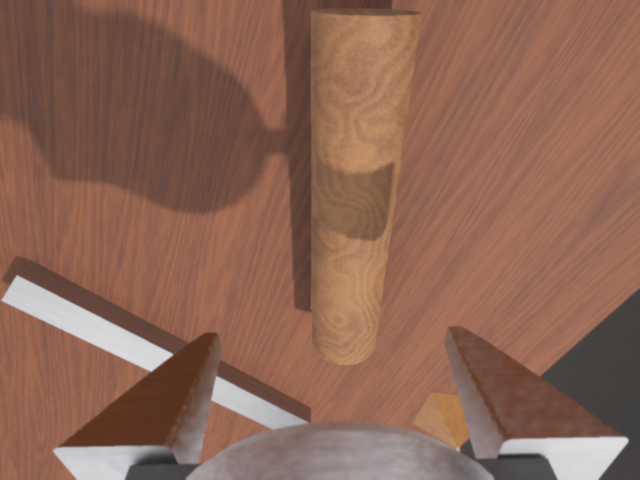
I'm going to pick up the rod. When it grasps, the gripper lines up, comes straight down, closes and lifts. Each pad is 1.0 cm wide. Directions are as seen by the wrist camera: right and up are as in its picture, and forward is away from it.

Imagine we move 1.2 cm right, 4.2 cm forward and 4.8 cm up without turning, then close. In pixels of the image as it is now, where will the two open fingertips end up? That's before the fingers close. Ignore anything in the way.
(268, 215) and (440, 209)

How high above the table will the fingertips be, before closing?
2.0 cm

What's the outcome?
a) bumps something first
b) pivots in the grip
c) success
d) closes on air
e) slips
c
